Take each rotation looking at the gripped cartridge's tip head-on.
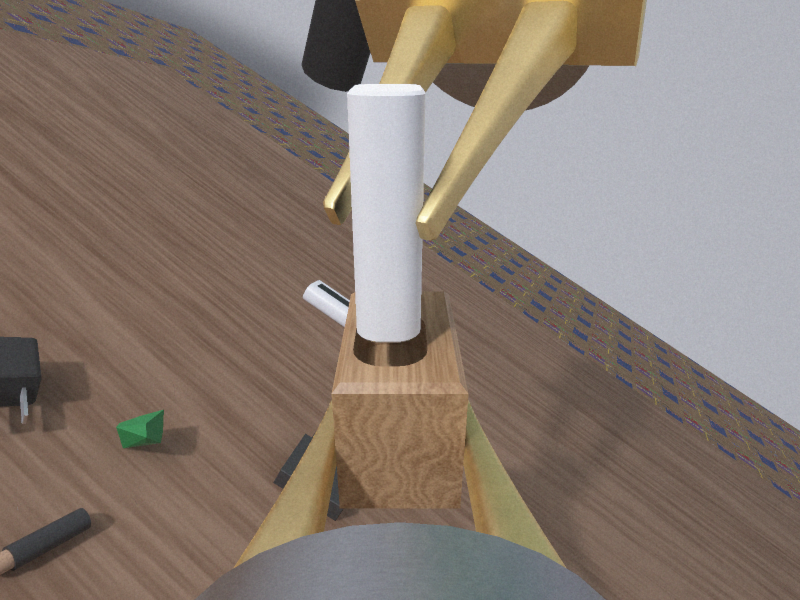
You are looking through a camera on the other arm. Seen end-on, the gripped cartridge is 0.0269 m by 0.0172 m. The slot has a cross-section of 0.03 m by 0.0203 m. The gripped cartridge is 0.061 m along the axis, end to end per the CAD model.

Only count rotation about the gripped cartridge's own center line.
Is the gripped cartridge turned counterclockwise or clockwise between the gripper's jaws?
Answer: clockwise

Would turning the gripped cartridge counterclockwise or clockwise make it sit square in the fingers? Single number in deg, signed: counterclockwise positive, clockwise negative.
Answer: 27.4
